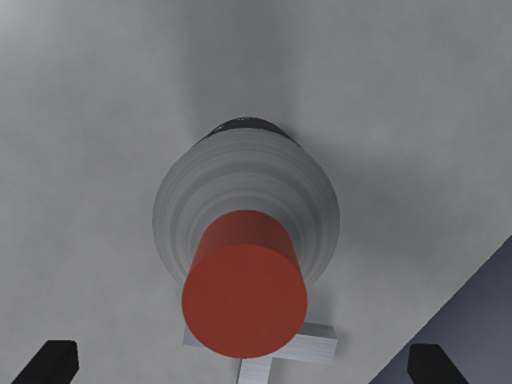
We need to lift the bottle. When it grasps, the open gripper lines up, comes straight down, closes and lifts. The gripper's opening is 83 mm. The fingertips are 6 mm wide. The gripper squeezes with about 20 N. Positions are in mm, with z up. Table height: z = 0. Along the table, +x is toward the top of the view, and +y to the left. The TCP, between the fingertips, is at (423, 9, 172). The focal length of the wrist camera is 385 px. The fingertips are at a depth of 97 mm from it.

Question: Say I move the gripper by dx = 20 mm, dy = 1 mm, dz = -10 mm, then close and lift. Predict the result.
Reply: It's held firmly, and lifts cleanly.
